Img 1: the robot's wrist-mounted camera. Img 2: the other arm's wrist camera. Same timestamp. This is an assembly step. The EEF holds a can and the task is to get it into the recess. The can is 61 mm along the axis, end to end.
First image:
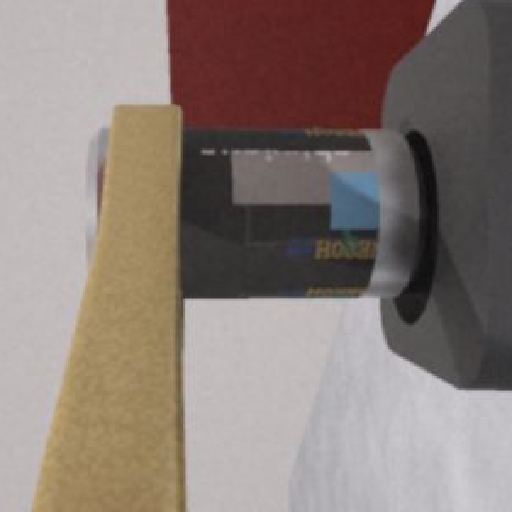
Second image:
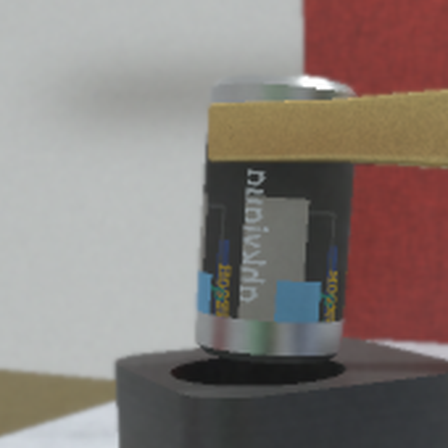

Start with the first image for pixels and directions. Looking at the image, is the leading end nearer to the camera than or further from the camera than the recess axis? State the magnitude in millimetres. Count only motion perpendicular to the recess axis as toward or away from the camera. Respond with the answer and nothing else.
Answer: 3.4 mm nearer
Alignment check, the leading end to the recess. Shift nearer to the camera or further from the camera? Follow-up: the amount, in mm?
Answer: 3.4 mm further
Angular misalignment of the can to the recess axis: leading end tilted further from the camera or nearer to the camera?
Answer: further
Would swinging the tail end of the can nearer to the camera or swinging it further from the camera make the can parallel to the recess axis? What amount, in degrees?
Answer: 5 degrees further
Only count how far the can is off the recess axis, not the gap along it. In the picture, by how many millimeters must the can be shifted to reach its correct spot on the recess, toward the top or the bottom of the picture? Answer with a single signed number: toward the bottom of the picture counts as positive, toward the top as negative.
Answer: +2.6 mm
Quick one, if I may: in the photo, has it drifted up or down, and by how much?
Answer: Up, 2.6 mm
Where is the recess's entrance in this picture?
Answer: (408, 227)
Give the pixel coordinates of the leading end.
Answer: (398, 214)
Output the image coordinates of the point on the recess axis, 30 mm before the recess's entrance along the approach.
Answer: (261, 224)
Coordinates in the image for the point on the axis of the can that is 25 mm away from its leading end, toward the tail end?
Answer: (274, 213)
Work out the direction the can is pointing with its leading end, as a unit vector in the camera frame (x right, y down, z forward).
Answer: [1.00, 0.00, 0.07]
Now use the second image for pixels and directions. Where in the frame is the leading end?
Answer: (267, 353)
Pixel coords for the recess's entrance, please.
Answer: (258, 369)
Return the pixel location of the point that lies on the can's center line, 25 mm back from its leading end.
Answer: (274, 242)
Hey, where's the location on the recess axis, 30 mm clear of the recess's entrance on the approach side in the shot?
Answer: (255, 234)
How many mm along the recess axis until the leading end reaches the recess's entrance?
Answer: 3.0 mm
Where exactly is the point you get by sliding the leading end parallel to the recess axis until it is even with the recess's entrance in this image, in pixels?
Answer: (267, 366)
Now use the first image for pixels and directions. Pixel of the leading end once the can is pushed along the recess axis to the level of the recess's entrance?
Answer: (413, 214)
